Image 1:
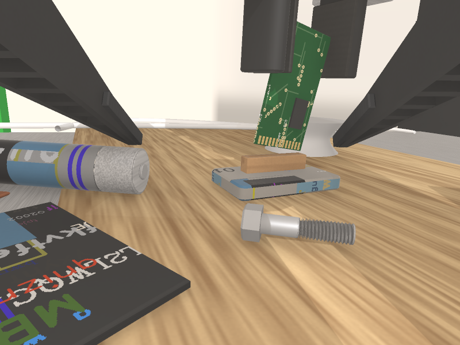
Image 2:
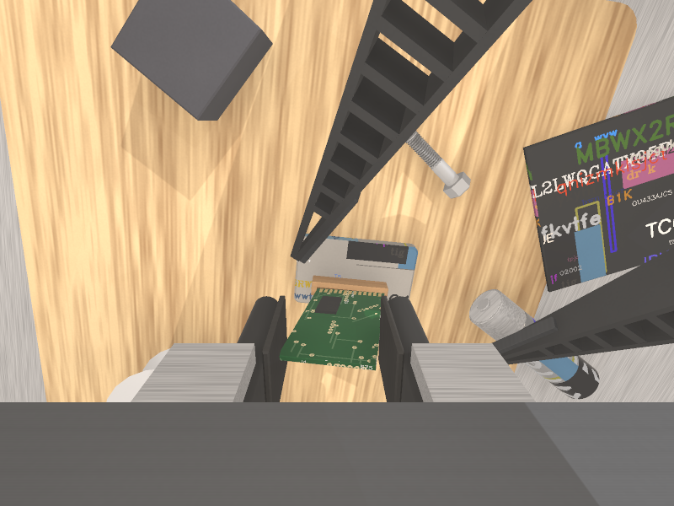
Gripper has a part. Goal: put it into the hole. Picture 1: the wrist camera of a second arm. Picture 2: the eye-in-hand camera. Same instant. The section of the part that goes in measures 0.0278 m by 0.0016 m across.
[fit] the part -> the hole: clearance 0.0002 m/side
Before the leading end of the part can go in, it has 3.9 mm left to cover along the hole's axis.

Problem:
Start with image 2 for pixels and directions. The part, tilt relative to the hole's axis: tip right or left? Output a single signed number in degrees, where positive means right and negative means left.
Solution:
10
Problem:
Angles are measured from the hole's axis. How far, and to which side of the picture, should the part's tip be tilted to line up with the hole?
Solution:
10° to the left
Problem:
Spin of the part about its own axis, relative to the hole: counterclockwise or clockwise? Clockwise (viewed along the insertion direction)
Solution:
Counterclockwise
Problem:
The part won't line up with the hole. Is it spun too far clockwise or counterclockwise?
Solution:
It's spun 6° too far counterclockwise.
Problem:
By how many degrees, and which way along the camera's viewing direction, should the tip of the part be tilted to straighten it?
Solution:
5° toward the camera
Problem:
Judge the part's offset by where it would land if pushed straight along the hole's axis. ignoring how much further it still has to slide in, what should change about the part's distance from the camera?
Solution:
make it farther
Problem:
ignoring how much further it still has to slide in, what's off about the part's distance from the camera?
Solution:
it's too close
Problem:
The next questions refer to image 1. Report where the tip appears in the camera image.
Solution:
(277, 147)
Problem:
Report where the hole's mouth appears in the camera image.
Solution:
(274, 155)
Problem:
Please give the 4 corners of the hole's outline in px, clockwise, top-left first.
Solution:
(247, 156), (297, 153), (300, 153), (249, 157)
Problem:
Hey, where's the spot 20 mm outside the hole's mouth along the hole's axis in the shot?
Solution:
(278, 111)
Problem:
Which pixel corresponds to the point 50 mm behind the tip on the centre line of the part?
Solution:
(307, 33)
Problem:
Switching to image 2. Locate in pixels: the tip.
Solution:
(350, 292)
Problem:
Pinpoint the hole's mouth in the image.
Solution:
(349, 292)
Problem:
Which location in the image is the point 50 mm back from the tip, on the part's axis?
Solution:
(327, 358)
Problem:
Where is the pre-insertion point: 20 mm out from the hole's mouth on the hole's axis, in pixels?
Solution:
(351, 315)
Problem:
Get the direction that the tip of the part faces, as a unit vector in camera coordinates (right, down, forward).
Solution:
[0.18, -0.27, 0.95]
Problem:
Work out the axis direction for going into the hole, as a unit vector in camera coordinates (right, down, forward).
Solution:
[0.00, -0.33, 0.94]
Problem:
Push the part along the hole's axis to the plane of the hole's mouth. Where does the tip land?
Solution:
(350, 288)
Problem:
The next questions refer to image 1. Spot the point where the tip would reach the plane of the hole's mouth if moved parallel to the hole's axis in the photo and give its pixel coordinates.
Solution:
(277, 155)
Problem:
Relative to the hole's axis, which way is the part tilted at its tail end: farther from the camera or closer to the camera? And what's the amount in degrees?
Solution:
Farther, 4°
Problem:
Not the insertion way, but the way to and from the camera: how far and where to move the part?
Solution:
2 mm farther from the camera
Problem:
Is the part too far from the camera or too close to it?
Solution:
Too close to the camera, by 2 mm.
